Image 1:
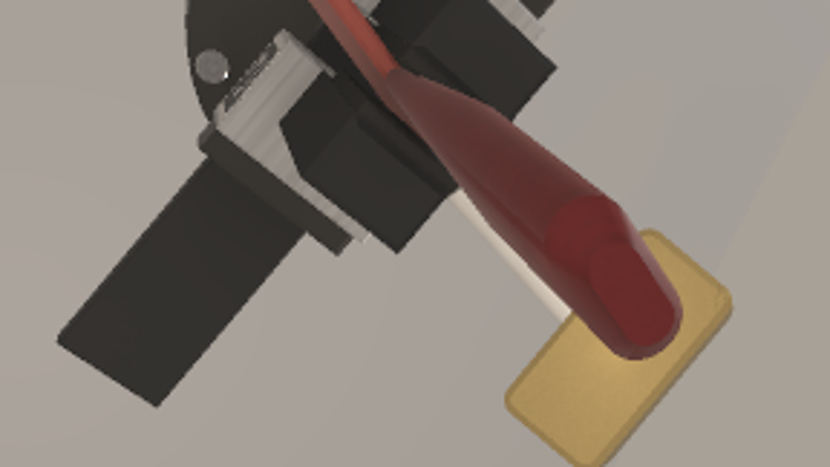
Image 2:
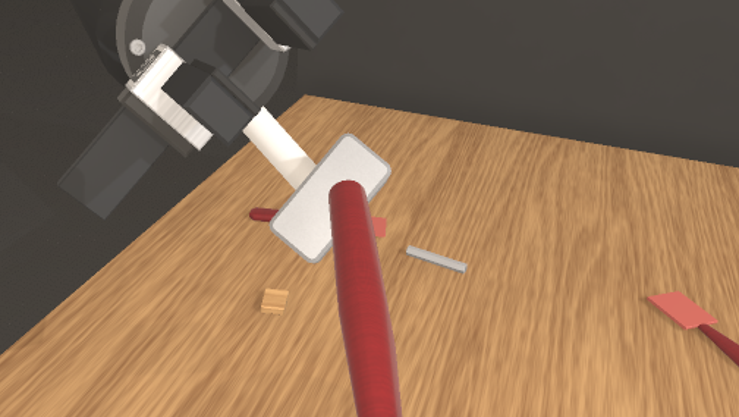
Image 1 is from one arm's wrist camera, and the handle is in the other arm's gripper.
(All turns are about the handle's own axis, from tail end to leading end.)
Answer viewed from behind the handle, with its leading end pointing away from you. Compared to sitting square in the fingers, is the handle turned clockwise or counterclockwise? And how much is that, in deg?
13.2° counterclockwise
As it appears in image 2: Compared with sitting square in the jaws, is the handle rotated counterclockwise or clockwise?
counterclockwise
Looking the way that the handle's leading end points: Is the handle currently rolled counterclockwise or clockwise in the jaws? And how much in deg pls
13.2° counterclockwise
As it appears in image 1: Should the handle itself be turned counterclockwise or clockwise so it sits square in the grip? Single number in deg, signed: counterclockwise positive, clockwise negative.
13.2
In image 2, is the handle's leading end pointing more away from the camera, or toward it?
away
